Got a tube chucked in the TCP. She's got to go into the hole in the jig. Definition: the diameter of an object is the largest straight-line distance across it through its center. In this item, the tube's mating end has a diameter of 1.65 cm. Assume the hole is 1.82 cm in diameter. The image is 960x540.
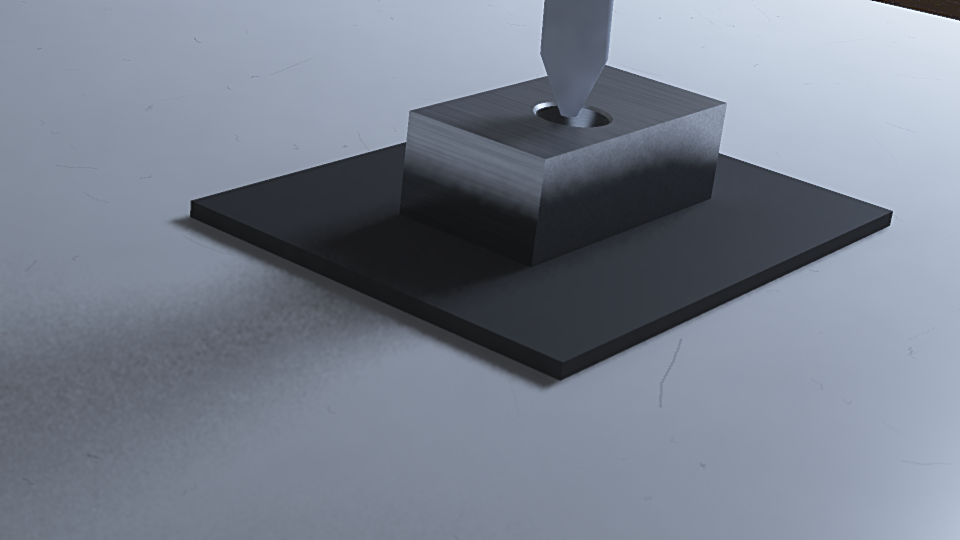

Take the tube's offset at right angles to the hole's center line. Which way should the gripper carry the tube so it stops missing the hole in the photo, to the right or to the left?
It should carry it to the right.

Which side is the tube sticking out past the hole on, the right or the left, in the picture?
left

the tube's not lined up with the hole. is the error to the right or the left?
to the left

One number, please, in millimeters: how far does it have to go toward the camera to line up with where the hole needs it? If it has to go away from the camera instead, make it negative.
-1.4 mm

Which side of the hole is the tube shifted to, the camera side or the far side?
The camera side, 1.4 mm.

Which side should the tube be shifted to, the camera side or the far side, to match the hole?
The far side, 1.4 mm.

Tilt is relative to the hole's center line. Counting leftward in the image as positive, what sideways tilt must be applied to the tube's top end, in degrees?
-3°

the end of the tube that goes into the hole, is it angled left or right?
right

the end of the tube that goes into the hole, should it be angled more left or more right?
left
